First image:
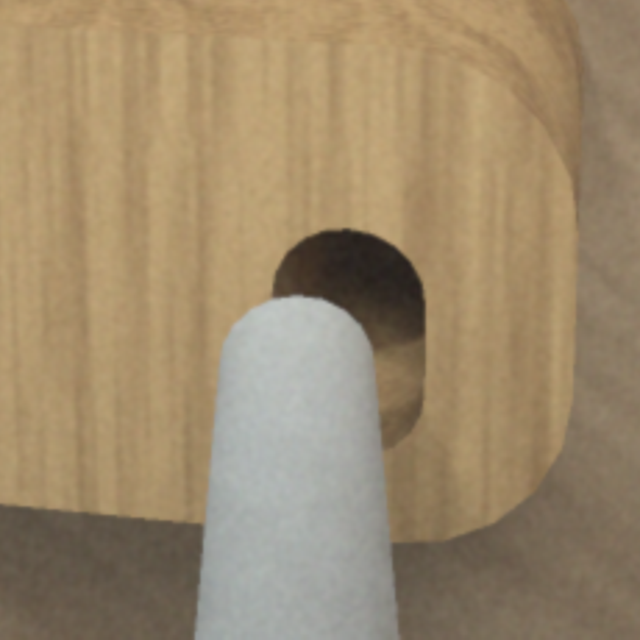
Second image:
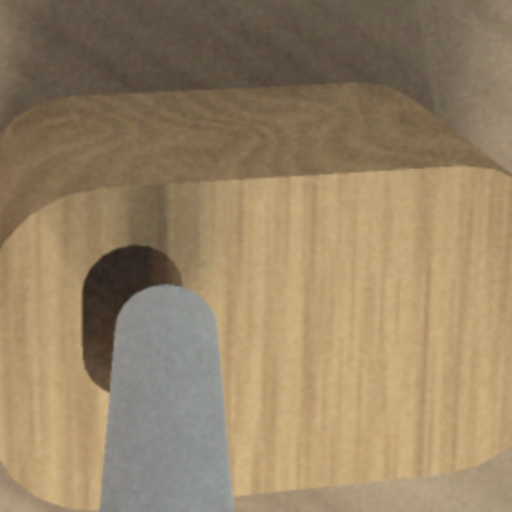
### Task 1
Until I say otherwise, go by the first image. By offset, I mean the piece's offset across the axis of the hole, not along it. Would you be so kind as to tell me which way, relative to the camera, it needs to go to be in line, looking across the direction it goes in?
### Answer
Toward the camera
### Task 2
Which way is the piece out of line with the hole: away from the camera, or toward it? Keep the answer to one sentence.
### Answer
It is out of line away from the camera.
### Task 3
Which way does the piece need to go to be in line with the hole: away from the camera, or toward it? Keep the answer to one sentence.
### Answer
It needs to go toward the camera.
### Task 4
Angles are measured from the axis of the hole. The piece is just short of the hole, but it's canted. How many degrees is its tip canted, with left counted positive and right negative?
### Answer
+9.2°
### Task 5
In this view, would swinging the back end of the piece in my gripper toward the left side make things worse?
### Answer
No
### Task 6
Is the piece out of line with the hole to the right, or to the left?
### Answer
left
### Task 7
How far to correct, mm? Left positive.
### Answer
-1.8 mm
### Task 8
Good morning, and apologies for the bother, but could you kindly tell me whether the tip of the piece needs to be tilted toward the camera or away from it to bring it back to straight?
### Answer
Toward
